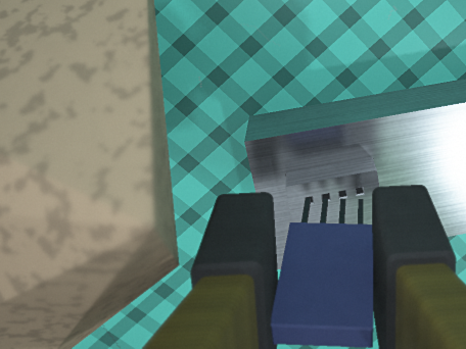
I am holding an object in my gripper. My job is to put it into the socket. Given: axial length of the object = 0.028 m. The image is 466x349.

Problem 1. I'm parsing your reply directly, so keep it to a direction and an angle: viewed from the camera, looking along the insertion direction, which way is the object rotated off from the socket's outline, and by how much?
clockwise 7°

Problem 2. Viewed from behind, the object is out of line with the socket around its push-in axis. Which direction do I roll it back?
Counterclockwise

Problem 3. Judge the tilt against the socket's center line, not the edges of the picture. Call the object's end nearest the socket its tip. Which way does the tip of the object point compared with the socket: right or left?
Right

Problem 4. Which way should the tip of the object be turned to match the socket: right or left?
Left

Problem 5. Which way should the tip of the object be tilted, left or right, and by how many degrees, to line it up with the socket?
Left, 10 degrees

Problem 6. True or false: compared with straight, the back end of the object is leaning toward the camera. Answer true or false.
false

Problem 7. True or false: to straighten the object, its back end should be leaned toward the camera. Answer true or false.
true

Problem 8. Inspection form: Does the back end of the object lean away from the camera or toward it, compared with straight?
The back end leans 8° away from the camera.

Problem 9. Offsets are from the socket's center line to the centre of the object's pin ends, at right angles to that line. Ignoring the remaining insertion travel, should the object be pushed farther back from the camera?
Yes.

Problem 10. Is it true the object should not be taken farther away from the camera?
No

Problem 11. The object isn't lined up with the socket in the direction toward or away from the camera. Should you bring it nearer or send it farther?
Farther
